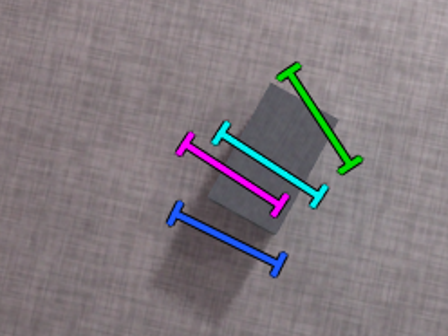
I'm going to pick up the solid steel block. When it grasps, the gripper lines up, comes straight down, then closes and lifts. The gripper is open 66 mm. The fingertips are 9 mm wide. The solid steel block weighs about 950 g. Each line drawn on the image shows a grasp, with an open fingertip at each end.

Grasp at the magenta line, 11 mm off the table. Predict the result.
A finger hits the solid steel block on the way in.
